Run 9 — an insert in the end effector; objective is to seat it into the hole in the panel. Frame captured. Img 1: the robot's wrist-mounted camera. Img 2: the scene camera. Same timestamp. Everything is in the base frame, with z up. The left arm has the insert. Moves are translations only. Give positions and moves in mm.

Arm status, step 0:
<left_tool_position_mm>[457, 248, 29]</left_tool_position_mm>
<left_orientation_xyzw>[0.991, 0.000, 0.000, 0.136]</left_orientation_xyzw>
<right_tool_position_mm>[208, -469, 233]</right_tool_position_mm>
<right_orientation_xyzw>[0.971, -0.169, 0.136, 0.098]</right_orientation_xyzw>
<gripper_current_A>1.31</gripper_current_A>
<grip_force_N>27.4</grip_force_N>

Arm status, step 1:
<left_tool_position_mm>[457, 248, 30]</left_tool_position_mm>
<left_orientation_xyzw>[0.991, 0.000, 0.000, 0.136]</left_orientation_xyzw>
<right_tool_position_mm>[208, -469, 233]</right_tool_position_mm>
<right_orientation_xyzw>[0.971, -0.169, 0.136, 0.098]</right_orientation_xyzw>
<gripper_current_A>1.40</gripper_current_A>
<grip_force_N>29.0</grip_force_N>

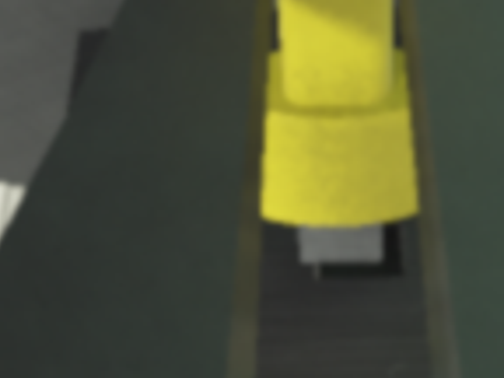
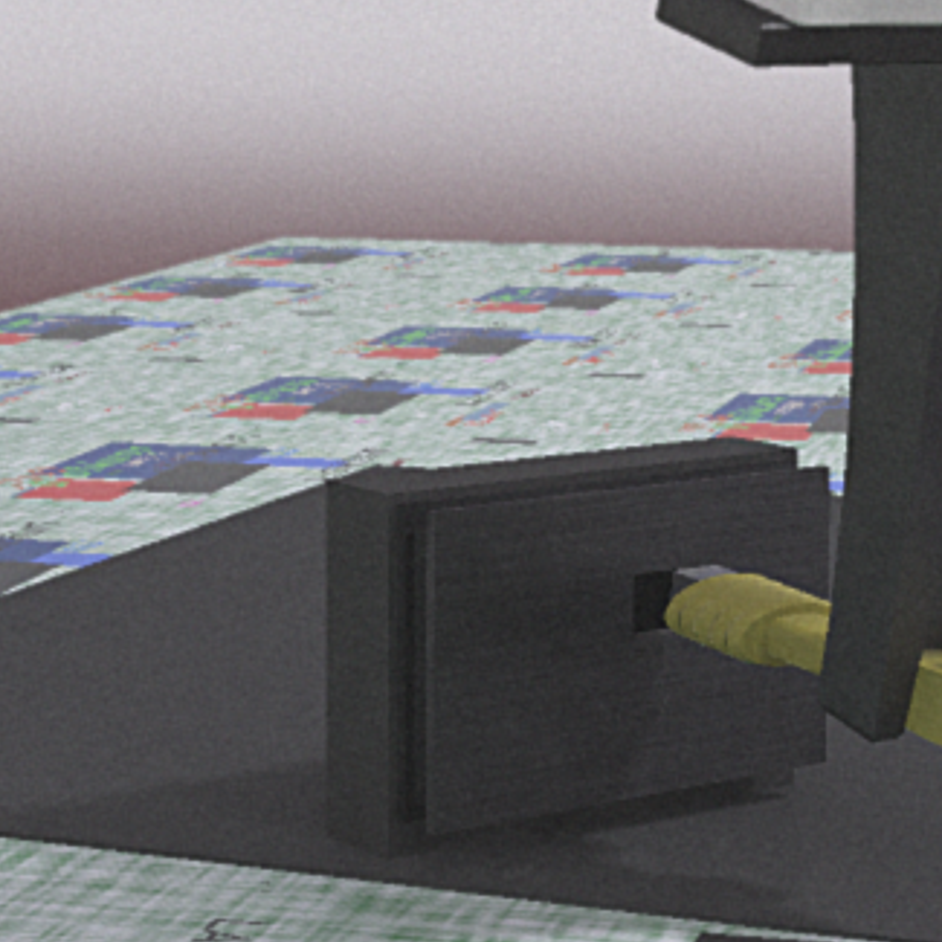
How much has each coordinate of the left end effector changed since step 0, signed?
[0, 0, 1]

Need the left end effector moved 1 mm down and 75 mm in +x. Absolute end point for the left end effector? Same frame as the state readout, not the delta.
[532, 248, 29]
